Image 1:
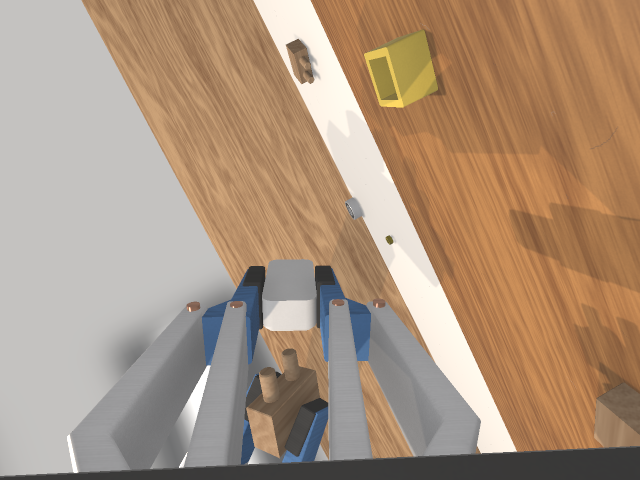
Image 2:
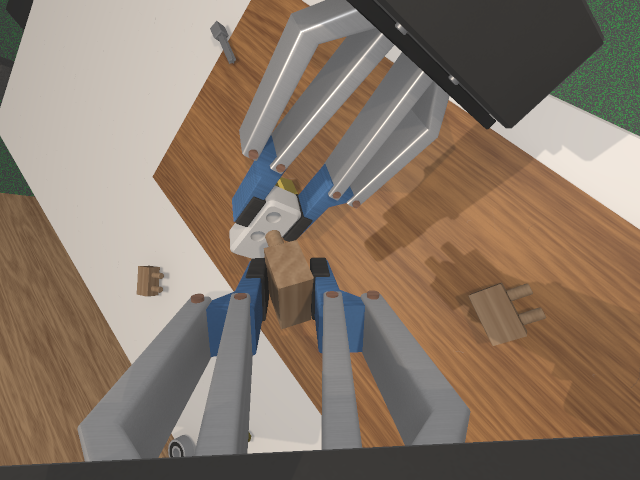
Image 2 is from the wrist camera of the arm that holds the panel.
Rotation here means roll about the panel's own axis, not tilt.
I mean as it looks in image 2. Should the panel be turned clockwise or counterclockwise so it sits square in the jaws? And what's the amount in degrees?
0°
